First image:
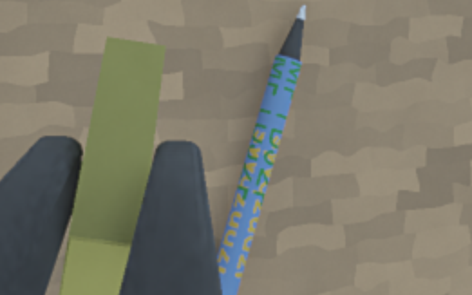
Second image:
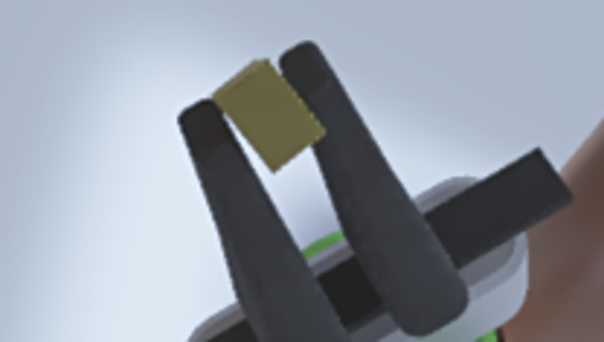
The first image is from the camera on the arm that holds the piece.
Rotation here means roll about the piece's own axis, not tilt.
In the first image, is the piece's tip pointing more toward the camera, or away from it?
away

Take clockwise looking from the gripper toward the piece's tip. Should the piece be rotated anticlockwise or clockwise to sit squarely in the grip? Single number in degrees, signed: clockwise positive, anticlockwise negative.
-9
